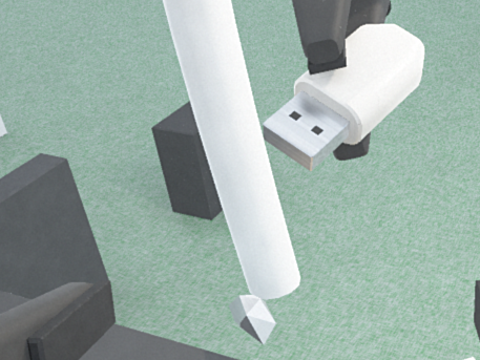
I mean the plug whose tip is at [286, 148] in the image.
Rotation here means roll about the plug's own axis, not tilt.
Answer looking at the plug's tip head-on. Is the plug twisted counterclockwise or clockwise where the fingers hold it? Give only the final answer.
Clockwise

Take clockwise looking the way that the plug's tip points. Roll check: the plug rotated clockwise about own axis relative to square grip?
No
